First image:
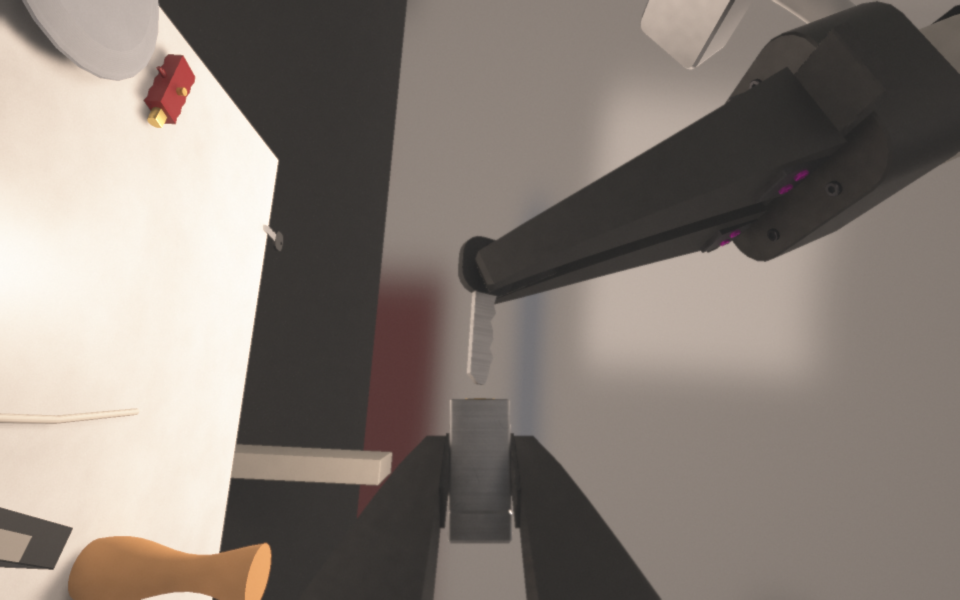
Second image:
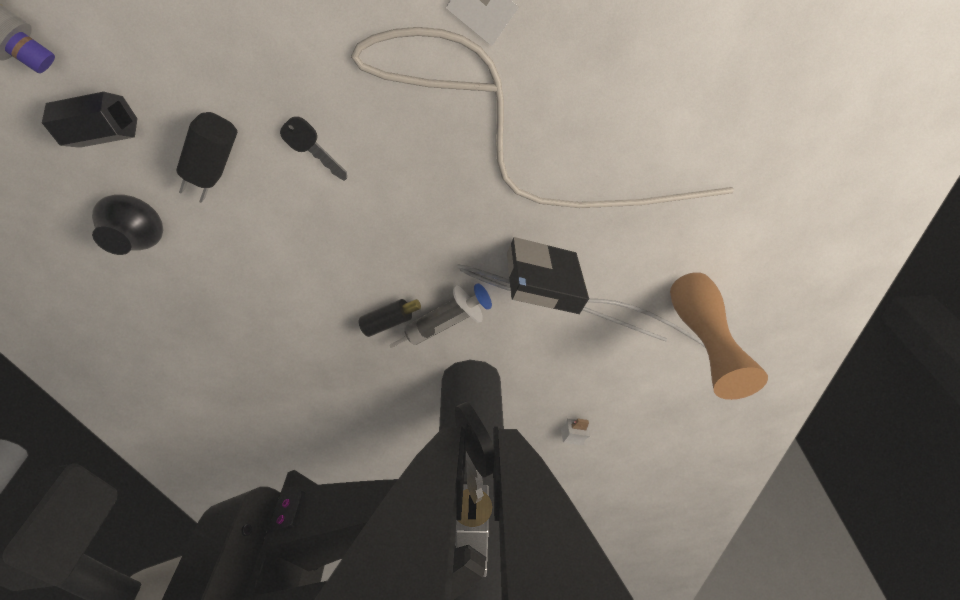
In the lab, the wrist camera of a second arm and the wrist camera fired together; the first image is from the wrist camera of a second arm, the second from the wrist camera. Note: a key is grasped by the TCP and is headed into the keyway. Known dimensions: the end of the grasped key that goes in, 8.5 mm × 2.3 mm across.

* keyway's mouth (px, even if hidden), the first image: [480, 400]
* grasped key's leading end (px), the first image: [479, 384]
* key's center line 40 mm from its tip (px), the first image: [486, 266]
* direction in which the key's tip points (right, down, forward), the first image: [-0.06, 0.95, -0.30]
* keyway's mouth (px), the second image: [472, 507]
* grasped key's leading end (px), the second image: [475, 499]
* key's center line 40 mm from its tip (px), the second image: [474, 439]
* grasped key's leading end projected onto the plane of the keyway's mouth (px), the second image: [475, 506]
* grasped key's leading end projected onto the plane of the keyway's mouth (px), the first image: [479, 401]

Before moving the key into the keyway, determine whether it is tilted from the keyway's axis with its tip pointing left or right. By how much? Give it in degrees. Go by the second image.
right, 1°

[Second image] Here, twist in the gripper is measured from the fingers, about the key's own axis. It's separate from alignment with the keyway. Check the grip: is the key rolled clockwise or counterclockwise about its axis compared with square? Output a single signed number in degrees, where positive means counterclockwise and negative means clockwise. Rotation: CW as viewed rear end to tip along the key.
29

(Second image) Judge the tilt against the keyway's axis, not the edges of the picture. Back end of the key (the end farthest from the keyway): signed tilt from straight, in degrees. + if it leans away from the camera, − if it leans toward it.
-3°

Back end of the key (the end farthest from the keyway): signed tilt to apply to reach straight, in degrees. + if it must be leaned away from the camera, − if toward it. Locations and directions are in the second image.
3°

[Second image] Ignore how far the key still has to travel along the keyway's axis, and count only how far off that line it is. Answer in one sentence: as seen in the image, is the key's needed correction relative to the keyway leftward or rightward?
Its needed correction is leftward.

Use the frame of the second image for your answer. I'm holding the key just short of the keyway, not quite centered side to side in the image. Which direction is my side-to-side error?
Rightward.

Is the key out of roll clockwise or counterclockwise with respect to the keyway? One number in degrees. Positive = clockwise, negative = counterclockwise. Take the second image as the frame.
-29

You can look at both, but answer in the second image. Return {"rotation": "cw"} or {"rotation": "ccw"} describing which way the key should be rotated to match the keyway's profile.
{"rotation": "cw"}
